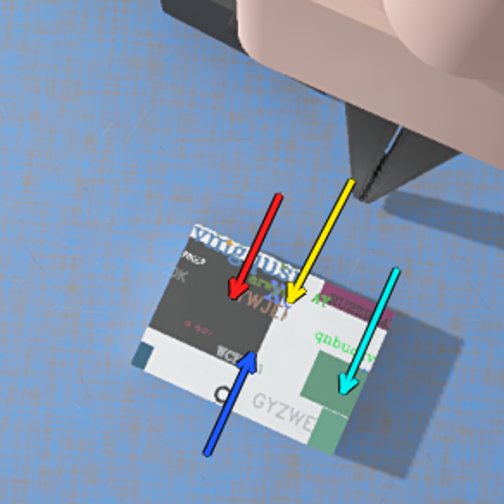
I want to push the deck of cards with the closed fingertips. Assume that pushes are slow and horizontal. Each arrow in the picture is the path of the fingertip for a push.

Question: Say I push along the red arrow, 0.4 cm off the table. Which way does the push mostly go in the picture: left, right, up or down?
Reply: down

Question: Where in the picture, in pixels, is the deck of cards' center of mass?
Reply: (262, 339)

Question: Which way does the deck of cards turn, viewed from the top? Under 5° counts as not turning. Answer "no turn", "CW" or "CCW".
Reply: CCW
